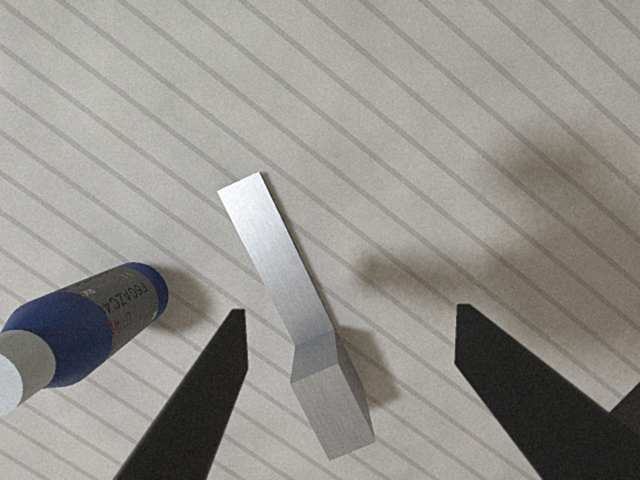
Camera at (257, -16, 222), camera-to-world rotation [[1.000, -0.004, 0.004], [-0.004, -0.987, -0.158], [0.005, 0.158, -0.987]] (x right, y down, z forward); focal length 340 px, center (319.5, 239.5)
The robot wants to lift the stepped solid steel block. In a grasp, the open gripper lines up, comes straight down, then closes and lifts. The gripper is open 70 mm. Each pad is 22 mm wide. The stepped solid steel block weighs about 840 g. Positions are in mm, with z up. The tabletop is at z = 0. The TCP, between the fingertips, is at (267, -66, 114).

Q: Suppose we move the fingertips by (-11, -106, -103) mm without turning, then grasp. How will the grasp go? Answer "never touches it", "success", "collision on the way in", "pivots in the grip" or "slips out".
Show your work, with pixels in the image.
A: Open fingertips: (267, 418) and (370, 416)
Their height above the table: 11 mm
Way in: clear.
The fingers overlap it by 42 mm from their tips.
They meet a corner or a slope.
That's too steep for friction to hold.
Answer: slips out
